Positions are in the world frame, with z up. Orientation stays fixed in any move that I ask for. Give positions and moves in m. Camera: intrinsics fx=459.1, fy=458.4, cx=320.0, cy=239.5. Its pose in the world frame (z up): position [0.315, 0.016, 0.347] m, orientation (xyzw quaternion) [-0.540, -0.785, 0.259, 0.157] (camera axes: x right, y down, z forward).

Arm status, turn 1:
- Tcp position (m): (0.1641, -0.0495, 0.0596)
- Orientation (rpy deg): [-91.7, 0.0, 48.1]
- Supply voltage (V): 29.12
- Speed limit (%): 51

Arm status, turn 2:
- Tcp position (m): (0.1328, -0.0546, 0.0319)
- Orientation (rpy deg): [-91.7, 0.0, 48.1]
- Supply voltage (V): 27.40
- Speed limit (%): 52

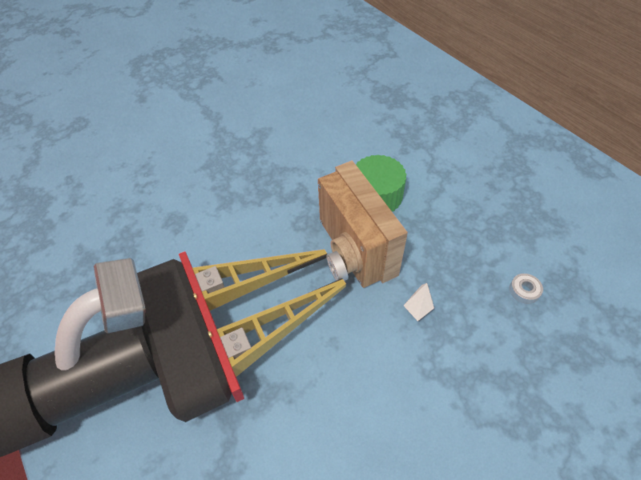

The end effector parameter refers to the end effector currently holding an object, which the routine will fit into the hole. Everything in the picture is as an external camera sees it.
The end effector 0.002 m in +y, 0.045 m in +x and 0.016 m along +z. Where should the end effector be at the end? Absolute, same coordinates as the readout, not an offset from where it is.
(0.1778, -0.0526, 0.0479)

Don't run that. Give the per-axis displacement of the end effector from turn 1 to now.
(-0.0313, -0.0051, -0.0277)
